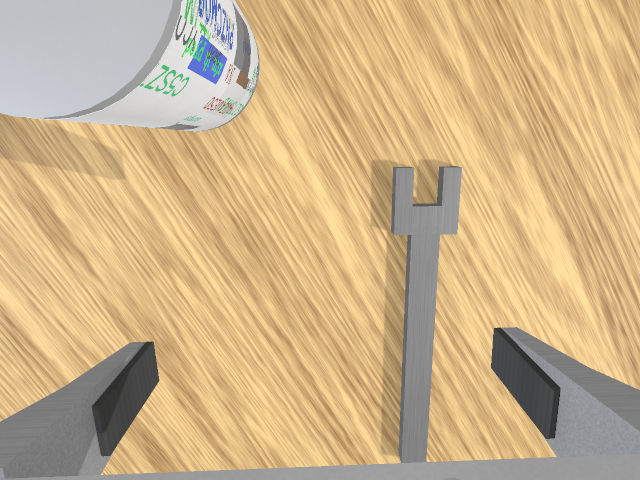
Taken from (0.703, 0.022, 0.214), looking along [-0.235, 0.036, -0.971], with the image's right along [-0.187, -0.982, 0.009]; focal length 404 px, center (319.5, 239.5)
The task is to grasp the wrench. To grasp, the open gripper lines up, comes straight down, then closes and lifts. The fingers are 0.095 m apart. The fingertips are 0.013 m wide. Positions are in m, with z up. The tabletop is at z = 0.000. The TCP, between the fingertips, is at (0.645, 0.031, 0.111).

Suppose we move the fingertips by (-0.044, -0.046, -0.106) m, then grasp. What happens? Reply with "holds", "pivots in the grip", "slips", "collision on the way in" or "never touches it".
holds
